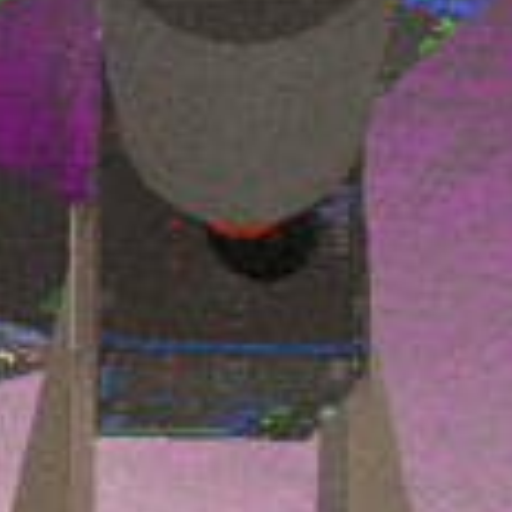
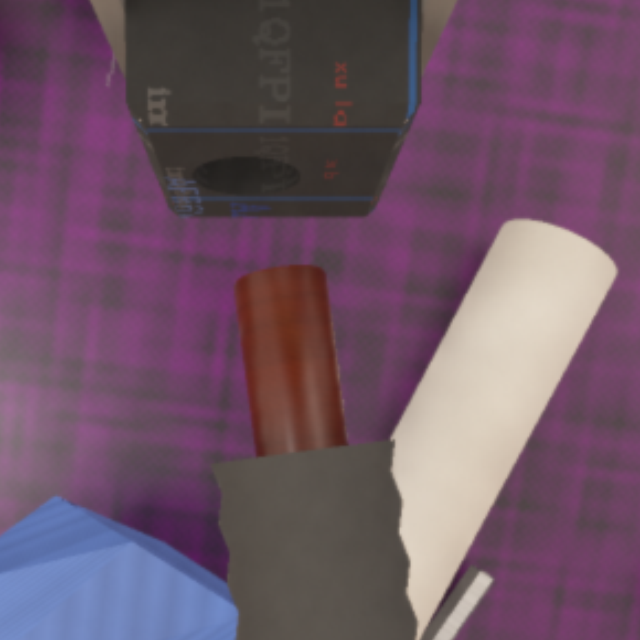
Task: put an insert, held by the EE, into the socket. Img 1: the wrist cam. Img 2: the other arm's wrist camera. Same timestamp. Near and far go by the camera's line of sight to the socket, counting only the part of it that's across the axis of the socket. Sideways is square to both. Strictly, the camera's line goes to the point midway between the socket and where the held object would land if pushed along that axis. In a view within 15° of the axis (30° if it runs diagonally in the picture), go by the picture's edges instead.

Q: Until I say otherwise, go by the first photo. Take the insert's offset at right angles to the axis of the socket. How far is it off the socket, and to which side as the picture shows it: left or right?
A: 3.7 mm to the left

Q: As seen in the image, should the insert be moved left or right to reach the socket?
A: Right

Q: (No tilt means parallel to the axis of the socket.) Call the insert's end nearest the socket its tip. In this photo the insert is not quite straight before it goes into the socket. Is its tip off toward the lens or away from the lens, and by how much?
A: Away from the lens, 3.3°

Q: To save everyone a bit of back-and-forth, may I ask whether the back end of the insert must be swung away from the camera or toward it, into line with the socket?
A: Away

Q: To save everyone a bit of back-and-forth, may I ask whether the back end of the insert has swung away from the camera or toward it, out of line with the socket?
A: Toward

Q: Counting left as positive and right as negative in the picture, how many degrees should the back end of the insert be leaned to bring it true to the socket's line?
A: -6.9°

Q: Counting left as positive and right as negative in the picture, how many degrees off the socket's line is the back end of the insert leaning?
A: 6.9°
